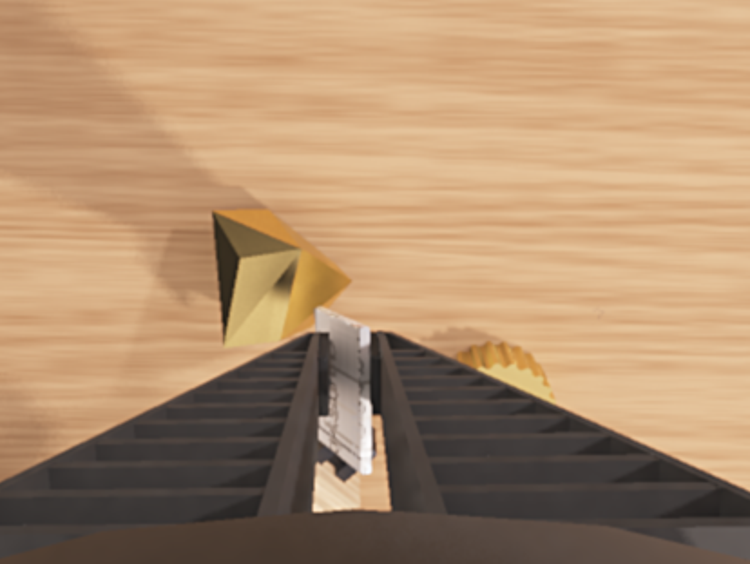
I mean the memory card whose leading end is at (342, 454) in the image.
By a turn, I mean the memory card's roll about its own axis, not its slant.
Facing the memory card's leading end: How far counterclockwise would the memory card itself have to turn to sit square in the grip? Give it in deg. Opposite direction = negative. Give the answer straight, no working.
25
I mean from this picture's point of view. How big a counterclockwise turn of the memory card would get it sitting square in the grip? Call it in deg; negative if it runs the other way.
-25
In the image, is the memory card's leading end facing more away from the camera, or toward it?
Away
